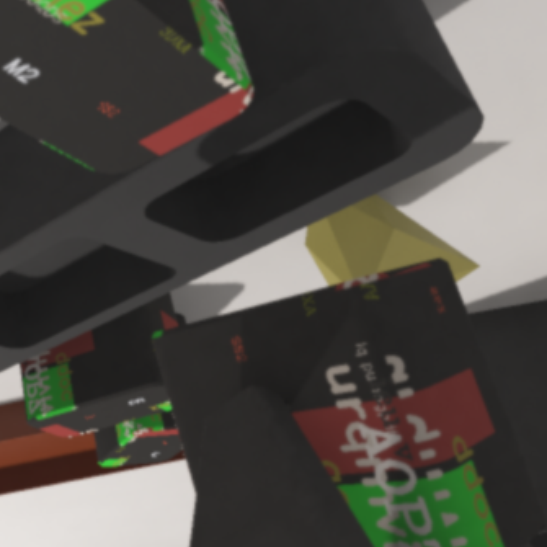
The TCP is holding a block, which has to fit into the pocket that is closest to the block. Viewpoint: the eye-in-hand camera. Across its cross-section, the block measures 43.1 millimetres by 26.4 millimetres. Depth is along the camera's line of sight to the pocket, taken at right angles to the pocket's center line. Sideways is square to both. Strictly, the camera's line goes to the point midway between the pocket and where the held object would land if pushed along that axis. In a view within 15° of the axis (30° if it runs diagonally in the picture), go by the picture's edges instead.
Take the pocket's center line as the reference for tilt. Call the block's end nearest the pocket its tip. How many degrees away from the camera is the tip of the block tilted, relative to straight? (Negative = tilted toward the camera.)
-19°

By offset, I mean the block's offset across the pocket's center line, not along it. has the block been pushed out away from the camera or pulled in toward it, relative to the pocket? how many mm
pulled in toward the camera, 9.9 mm

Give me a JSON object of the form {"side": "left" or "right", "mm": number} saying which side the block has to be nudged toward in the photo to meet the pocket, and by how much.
{"side": "right", "mm": 3.7}

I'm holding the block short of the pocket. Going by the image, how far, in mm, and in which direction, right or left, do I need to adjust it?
3.7 mm, right
